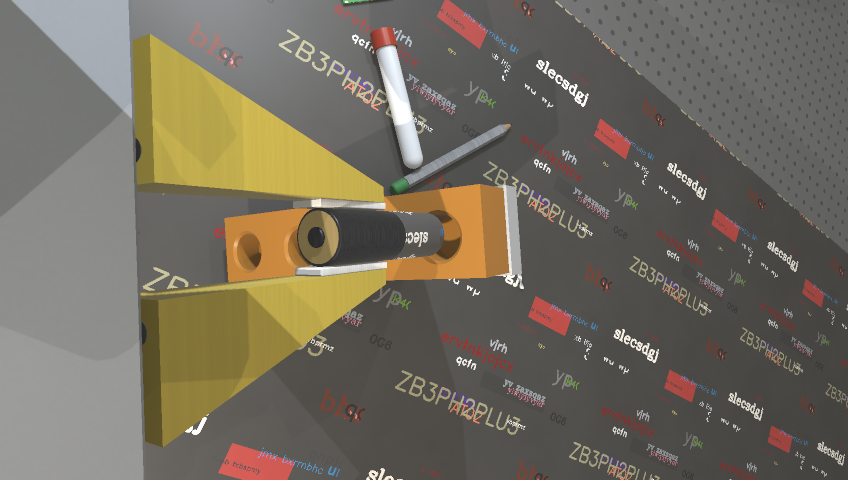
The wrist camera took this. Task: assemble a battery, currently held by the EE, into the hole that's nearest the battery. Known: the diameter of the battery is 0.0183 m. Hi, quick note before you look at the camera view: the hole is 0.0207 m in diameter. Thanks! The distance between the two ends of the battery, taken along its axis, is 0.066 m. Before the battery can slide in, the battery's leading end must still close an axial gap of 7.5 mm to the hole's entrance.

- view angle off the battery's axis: 30.6°
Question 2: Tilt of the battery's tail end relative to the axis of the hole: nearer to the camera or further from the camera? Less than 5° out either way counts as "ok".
ok
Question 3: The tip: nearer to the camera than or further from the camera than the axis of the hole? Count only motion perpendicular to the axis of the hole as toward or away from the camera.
further
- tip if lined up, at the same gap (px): (428, 237)
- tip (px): (425, 234)
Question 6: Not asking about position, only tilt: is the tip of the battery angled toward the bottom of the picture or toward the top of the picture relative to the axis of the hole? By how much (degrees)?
0.0°
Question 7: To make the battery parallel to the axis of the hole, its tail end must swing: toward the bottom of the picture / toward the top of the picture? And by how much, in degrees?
0.0°
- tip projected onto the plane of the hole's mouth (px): (434, 234)
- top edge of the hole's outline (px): (436, 213)
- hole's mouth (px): (437, 237)
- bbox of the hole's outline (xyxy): [417, 213, 459, 261]
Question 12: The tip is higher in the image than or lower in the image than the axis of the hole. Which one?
higher
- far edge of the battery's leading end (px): (407, 235)
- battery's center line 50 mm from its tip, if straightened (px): (349, 236)
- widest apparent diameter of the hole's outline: 48 px
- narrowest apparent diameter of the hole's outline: 41 px
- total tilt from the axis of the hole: 0.0°
